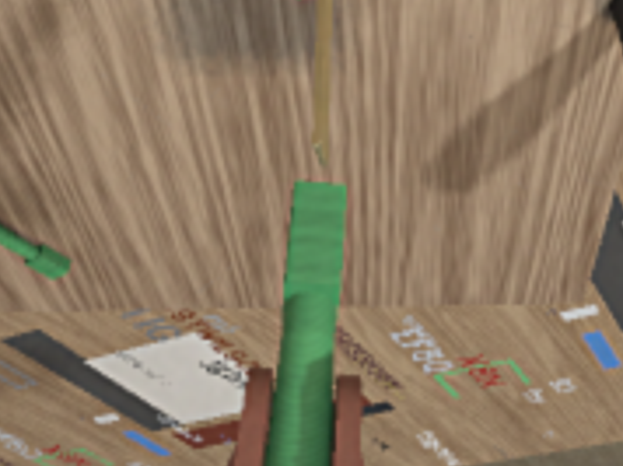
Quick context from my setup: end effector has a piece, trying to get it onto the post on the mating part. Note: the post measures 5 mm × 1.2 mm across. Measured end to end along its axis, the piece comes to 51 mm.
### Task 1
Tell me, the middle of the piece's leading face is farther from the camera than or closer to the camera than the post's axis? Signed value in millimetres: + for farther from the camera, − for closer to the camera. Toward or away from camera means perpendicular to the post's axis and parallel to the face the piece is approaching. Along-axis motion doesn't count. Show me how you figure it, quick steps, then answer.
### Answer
Leading end at (318, 206), post at (320, 156)
Gap along the axis ≈ 8.6 mm
Pushed straight on, it lands at (320, 156)
Its miss has a component of 0.1 px farther from the camera
Scale that way ≈ 4.58 px/mm
Offset = 0.1 / 4.58 = 0.0 mm
Final answer: 0.0

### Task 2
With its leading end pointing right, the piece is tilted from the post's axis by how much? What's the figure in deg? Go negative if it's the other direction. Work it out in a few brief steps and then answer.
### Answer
Leading end at (318, 206)
30 mm back along its center line: (301, 411)
If it were straight, that would be at (311, 415)
The difference has a component of 10.0 px left
At about 8.69 px/mm, that's 10.0 / 8.69 = 1.2 mm
Its back end leans asin(1.2 / 30) = 2° that way, so its leading end points right
Final answer: 2

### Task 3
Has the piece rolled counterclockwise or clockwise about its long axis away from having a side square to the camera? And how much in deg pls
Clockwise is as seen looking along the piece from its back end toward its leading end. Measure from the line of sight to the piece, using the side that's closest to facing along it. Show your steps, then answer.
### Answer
Across its leading end, its midline runs from (292, 204) to (344, 208)
Square to the camera, that would run from (292, 204) to (344, 208)
So it's rolled about 0°
Final answer: 0°

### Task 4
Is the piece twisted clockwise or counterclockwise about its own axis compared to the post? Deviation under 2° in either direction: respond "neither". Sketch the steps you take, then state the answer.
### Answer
Across its leading end, its midline runs from (292, 204) to (344, 208)
Matched to the post, that would run from (293, 208) to (343, 203)
So it's rolled about 16° clockwise
Final answer: Clockwise

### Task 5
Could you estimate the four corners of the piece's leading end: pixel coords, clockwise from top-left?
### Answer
(294, 178), (347, 182), (341, 232), (291, 228)

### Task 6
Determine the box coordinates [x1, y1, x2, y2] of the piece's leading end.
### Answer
[291, 178, 347, 232]

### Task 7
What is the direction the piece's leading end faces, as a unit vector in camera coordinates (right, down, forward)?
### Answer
[0.08, -0.79, 0.61]

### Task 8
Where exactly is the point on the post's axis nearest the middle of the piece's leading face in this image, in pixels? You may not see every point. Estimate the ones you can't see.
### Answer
(318, 206)
